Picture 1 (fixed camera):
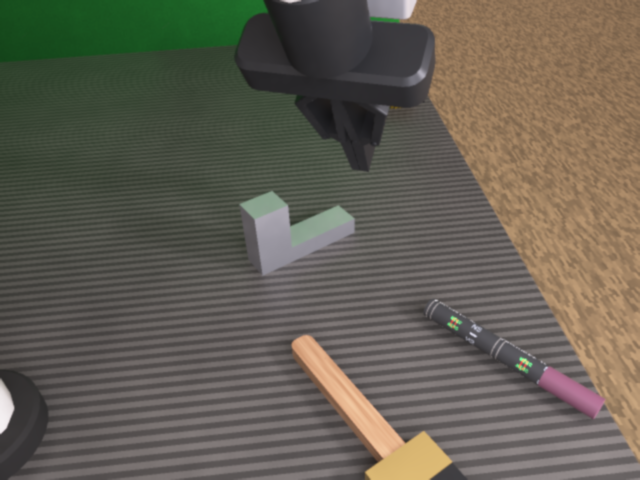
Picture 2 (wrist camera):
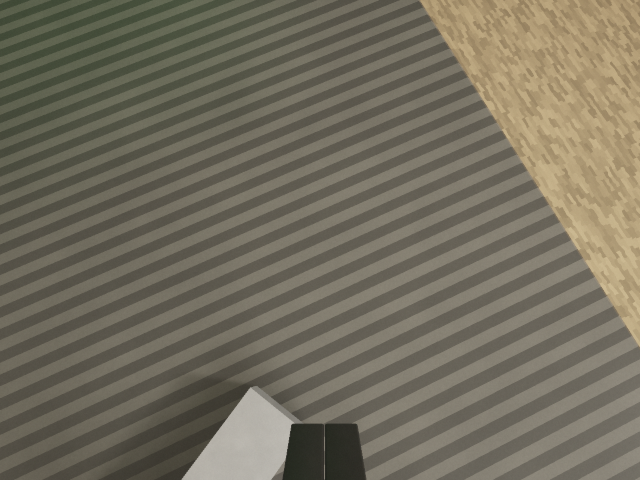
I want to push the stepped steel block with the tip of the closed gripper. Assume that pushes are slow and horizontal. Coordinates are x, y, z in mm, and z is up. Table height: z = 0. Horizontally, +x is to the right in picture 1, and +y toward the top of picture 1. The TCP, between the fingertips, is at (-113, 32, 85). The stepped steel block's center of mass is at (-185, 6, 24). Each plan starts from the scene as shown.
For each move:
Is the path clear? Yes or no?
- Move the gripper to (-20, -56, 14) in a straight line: Yes
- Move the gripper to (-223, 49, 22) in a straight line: No
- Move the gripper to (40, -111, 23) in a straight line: Yes
